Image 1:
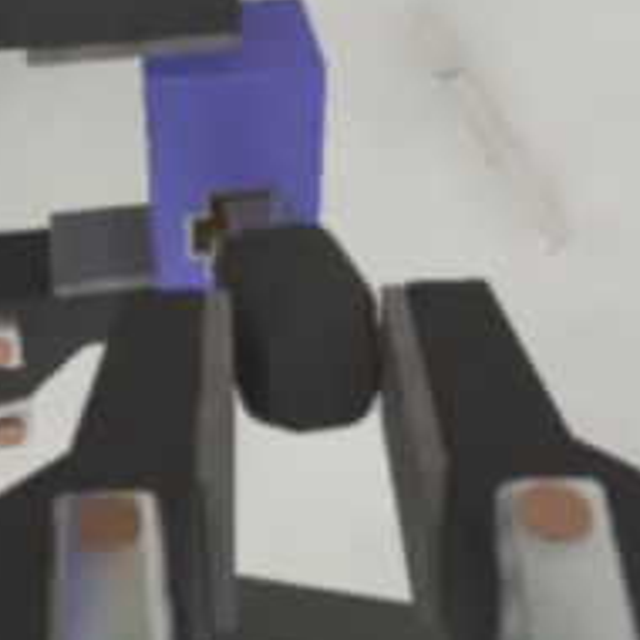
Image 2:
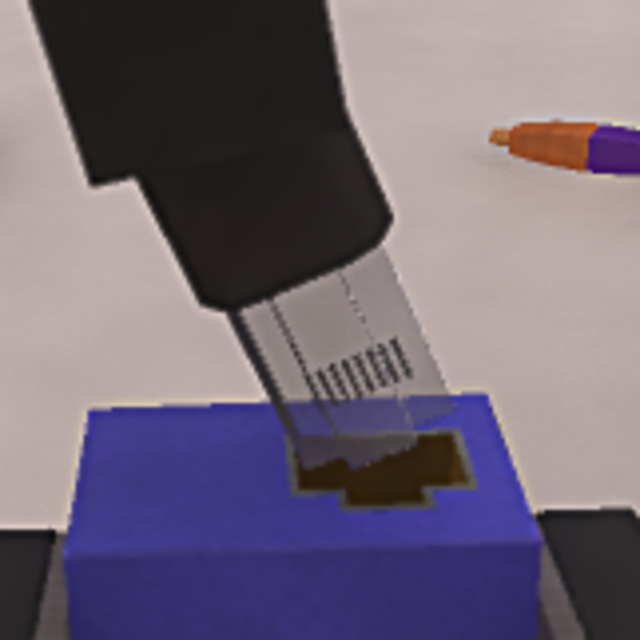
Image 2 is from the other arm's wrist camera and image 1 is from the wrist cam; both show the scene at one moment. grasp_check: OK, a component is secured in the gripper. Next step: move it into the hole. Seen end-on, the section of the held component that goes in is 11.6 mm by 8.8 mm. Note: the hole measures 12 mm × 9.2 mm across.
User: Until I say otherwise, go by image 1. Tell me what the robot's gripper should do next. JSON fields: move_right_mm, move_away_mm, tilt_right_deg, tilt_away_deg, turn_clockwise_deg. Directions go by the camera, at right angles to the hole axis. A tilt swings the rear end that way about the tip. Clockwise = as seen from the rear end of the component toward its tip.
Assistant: {"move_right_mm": -1.9, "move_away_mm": -0.3, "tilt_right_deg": -4, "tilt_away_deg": 22, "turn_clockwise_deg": 2}
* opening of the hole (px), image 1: [239, 233]
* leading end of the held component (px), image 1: [258, 244]
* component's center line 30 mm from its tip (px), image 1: [306, 347]
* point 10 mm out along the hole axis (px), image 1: [250, 291]
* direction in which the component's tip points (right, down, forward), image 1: [-0.11, -0.16, 0.98]
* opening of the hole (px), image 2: [378, 461]
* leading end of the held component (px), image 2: [375, 420]
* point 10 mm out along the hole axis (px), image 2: [379, 340]
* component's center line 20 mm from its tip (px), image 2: [264, 188]
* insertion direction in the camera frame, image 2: [0.06, 0.90, 0.43]
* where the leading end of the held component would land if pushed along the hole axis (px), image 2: [375, 447]
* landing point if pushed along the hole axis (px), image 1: [255, 232]
